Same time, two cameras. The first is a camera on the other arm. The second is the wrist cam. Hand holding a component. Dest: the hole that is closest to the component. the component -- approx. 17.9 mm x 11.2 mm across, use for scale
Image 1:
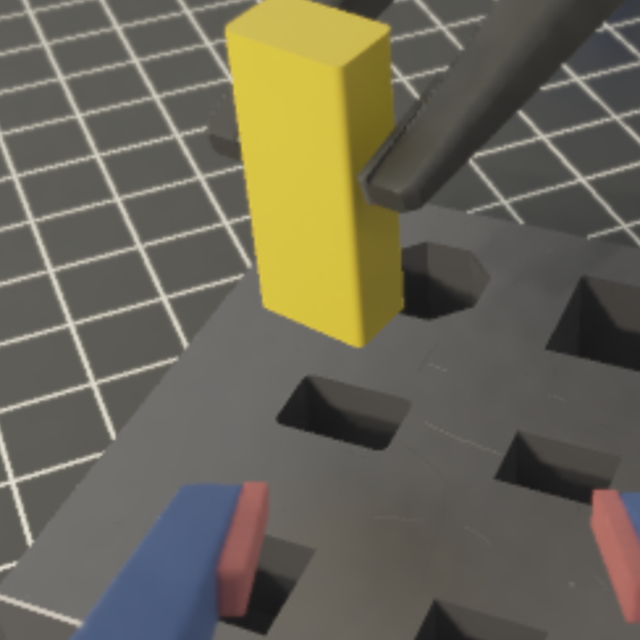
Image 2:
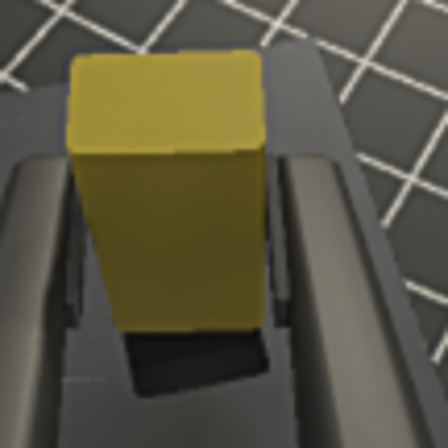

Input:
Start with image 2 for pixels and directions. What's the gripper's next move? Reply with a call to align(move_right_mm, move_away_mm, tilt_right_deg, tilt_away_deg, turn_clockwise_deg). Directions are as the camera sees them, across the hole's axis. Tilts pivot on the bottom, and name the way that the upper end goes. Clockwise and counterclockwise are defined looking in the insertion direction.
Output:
align(0.0, -0.1, 0, 0, -12)
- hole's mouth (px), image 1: (344, 411)
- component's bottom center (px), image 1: (333, 304)
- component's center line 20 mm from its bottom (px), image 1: (322, 189)
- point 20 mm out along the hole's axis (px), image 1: (334, 310)
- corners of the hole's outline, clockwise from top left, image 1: (306, 373), (414, 401), (384, 452), (272, 422)
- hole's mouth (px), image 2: (195, 349)
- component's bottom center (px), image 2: (189, 289)
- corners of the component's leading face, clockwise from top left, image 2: (116, 251), (261, 247), (265, 328), (113, 331)
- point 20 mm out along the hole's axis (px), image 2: (189, 294)
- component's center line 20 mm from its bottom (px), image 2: (179, 217)
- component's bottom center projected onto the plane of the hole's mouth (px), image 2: (195, 348)
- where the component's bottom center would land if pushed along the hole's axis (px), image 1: (343, 412)
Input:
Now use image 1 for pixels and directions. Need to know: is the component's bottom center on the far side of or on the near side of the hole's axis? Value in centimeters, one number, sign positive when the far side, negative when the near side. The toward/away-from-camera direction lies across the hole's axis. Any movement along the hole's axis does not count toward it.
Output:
-0.01
